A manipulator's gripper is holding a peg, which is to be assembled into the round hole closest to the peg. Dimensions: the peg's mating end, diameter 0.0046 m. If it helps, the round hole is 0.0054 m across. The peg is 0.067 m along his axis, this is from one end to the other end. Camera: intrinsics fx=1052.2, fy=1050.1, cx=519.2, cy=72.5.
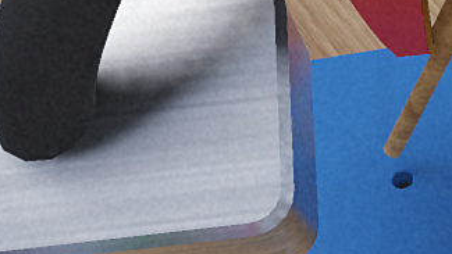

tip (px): [392, 150]
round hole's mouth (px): [402, 178]
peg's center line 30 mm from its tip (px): [436, 65]
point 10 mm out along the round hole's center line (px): [397, 152]
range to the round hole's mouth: 26.3 cm
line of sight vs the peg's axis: 47°
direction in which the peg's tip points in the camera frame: [-0.41, 0.70, 0.59]
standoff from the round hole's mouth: 6.3 mm
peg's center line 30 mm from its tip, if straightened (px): [375, 63]
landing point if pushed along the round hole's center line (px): [395, 167]
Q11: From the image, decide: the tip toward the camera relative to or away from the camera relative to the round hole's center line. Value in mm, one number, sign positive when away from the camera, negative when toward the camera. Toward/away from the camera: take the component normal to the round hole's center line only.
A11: 4.1
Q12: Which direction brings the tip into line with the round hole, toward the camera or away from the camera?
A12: toward
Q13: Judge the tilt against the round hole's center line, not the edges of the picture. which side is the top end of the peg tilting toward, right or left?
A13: right
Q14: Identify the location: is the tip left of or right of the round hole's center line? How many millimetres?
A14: left, 1.1 mm
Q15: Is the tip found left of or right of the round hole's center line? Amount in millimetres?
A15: left, 1.1 mm
